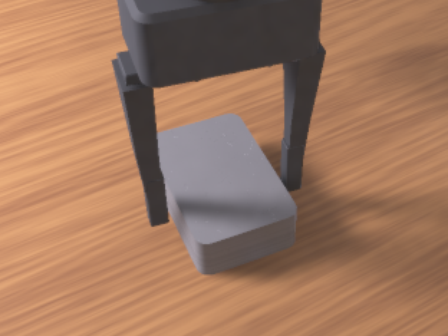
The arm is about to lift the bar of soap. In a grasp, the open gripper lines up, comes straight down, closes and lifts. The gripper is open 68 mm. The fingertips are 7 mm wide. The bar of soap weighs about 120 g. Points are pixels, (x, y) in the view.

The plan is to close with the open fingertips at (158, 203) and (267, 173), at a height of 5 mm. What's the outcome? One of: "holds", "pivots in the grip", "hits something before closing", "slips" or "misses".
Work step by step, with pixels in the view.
Way in: clear.
The fingers overlap it by 22 mm from their tips.
Width at the pads: 59 mm
Once gripped, the pads press on it head-on.
Weight: about 120 g
Center of mass: (220, 189), 10 mm horizontally from the middle of where it's gripped
The pads can hold that.
Answer: holds
